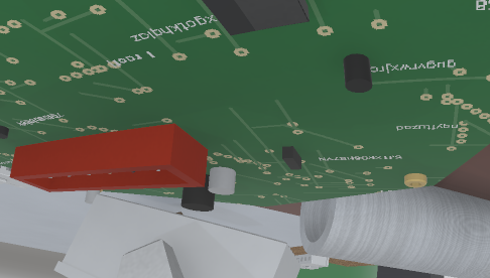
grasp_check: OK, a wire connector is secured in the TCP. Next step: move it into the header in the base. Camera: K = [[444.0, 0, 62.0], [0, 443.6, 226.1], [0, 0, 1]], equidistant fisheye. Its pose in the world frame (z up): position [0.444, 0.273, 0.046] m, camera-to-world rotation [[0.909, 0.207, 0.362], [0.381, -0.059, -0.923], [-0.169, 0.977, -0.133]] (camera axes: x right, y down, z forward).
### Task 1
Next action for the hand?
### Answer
Swing the wire connector's tail end 17.5° to the right, pivoting on its leading end. Roll it 3.1° clockwise, as seen from its tail end. Move the wire connector 1.83 cm to the left and 1.84 cm away from the viewer. Then push it straight in.
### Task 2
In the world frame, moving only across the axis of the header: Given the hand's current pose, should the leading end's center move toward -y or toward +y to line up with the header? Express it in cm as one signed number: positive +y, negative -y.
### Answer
-2.51
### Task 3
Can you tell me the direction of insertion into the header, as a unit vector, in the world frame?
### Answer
[0.00, 0.00, -1.00]
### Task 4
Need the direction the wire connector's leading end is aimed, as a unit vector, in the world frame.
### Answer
[0.27, 0.13, -0.95]
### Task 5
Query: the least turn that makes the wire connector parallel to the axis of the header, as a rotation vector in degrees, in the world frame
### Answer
[-7, 16, 0]
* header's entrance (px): [97, 180]
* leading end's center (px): [189, 224]
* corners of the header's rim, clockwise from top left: [22, 179], [165, 169], [188, 183], [49, 189]
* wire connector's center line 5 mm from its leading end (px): [177, 250]
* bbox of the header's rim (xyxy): [22, 169, 188, 189]
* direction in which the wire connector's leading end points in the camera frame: [0.46, -0.88, 0.11]
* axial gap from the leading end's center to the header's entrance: 0.97 cm
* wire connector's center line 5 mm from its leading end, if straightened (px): [185, 253]
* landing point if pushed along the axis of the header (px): [196, 168]
